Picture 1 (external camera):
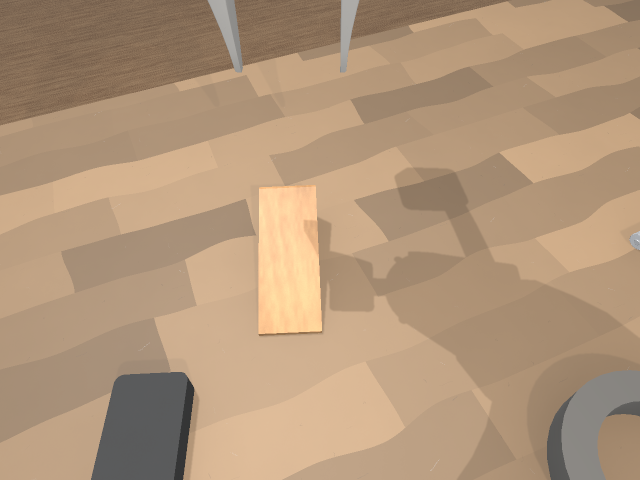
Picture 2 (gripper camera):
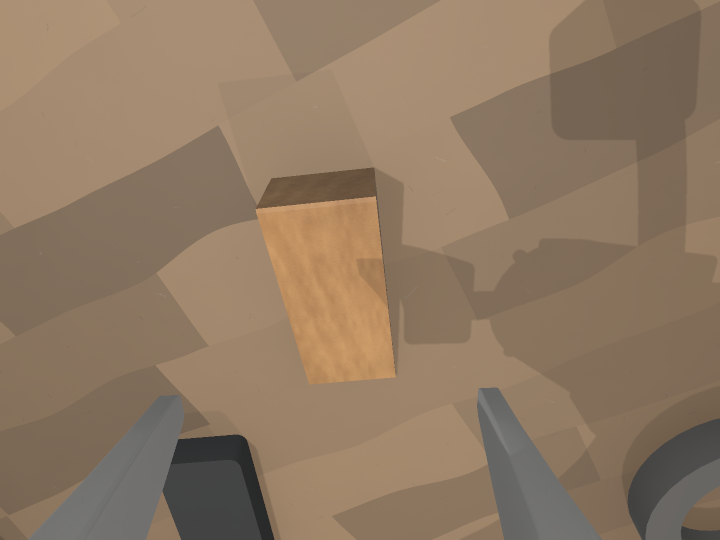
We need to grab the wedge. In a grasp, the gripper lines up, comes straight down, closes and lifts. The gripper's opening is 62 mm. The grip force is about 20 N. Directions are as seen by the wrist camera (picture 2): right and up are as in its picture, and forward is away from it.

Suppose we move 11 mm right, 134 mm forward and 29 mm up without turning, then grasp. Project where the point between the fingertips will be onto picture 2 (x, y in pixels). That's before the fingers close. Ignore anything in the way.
(369, 266)

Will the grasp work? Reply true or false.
false

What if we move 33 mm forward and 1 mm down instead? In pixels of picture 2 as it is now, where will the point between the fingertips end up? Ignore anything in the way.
(335, 375)

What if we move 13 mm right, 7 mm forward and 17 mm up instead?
(391, 319)
